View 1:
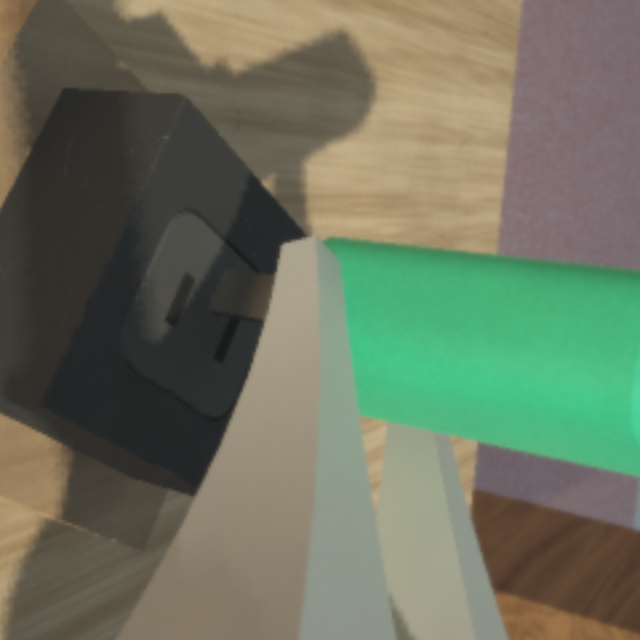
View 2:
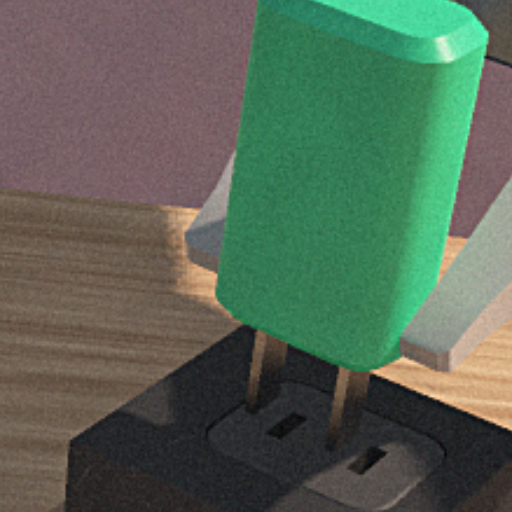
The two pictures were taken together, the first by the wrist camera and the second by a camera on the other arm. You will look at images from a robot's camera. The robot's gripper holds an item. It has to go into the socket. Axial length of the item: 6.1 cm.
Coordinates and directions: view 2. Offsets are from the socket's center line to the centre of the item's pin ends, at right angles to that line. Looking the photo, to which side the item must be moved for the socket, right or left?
Right
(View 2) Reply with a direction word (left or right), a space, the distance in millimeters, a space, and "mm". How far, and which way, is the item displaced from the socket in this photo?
left 3.8 mm
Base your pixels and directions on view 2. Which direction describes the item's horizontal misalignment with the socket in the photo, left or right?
Left
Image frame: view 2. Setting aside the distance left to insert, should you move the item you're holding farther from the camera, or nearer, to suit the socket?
Farther
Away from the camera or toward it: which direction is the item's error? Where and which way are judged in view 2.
Toward the camera.
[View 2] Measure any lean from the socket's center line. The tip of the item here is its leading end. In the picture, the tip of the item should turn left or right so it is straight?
right
